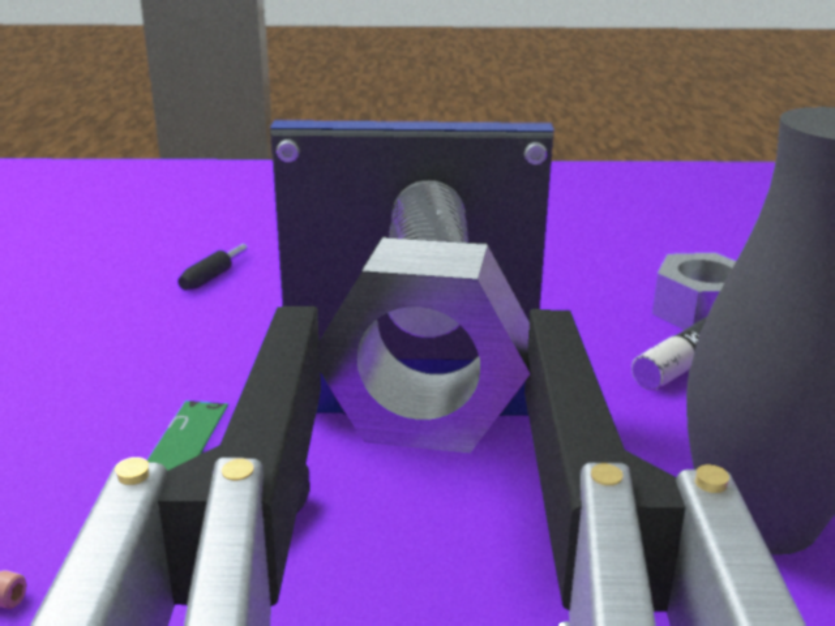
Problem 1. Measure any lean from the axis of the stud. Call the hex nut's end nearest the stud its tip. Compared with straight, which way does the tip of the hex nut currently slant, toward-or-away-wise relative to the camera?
Away from the camera
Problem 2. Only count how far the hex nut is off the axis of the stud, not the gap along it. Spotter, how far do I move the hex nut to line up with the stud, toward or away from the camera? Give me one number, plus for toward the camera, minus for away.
-13 mm
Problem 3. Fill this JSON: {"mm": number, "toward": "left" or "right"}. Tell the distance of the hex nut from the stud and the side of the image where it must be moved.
{"mm": 1, "toward": "left"}
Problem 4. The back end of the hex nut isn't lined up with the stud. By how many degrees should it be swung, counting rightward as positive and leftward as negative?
+8°
